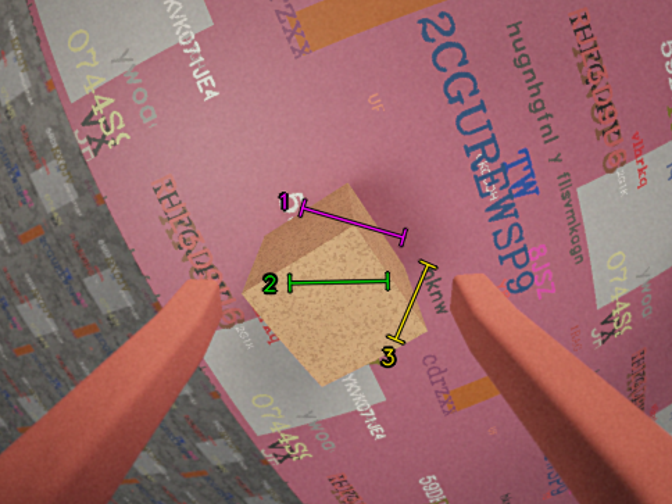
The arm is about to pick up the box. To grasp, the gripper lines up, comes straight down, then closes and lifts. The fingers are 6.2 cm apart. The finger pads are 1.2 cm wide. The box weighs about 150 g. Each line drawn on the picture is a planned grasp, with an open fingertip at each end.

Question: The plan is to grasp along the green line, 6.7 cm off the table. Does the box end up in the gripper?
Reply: No.
